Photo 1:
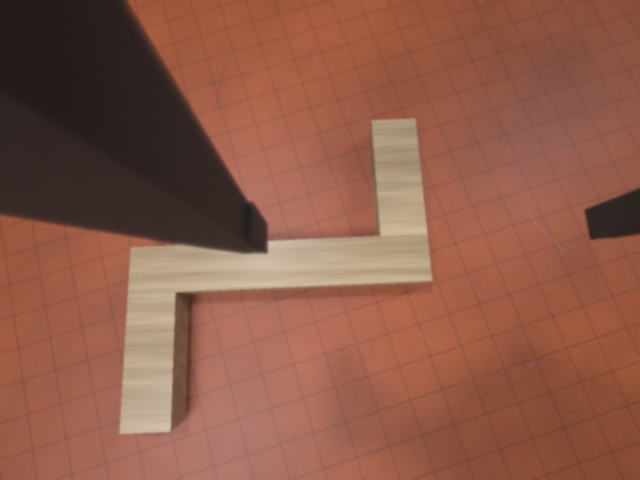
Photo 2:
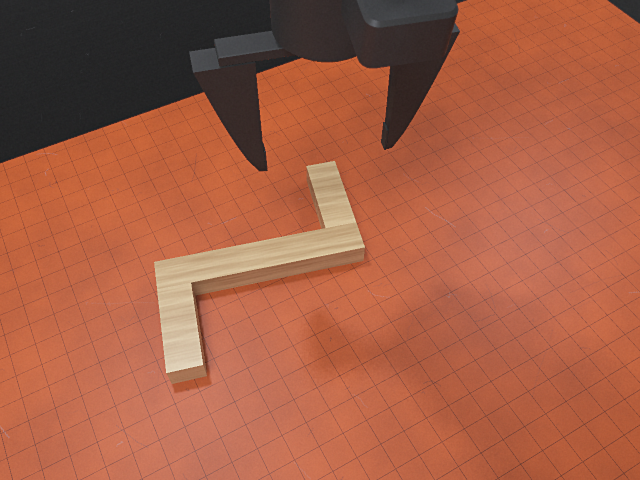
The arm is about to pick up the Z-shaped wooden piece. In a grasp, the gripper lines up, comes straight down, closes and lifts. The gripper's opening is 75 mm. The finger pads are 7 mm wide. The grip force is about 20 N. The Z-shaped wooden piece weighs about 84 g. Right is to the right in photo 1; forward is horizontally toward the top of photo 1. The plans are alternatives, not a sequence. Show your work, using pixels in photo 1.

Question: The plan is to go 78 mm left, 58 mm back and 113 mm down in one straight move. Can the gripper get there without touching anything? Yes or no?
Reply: Path of the gripper's tip: [426, 231] to [220, 389]
Height above the table: 124 mm to 11 mm
After 139 mm, a finger hits the Z-shaped wooden piece at [150, 395].
Answer: No

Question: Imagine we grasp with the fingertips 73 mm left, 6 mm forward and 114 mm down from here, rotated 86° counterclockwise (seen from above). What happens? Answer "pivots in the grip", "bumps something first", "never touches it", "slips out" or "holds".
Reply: Open fingertips: [231, 335] and [241, 200]
Their height above the table: 10 mm
Way in: clear.
The fingers overlap it by 9 mm from their tips.
Width at the pads: 24 mm
Once gripped, the pads press on it head-on.
Weight: about 84 g
Center of mass: [281, 265], 25 mm horizontally from the middle of where it's gripped
The pads can hold that.
Answer: holds

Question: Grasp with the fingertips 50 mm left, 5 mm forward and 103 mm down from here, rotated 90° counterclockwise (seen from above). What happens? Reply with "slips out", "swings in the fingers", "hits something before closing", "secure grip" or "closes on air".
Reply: Open fingertips: [275, 195] and [276, 338]
Their height above the table: 21 mm
Way in: clear.
Between the pads: nothing. They close 2 mm short of it.
Answer: closes on air

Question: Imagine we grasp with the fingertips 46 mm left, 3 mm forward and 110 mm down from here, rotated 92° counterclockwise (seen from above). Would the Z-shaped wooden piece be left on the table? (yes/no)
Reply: Open fingertips: [281, 204] and [288, 342]
Their height above the table: 15 mm
Way in: clear.
The fingers overlap it by 5 mm from their tips.
Width at the pads: 25 mm
Once gripped, the pads press on it head-on.
Weight: about 84 g
Center of mass: [281, 265], 2 mm horizontally from the middle of where it's gripped
The pads can hold that.
Answer: no

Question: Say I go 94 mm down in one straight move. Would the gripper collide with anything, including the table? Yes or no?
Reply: Path of the gripper's tip: [426, 231] to [374, 272]
Height above the table: 124 mm to 30 mm
Nothing is in the way.
Answer: No

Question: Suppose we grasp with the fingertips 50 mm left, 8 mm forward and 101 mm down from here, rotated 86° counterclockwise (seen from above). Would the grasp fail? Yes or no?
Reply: Open fingertips: [271, 334] and [279, 190]
Their height above the table: 23 mm
Way in: clear.
Between the pads: nothing. They close 4 mm short of it.
Answer: Yes
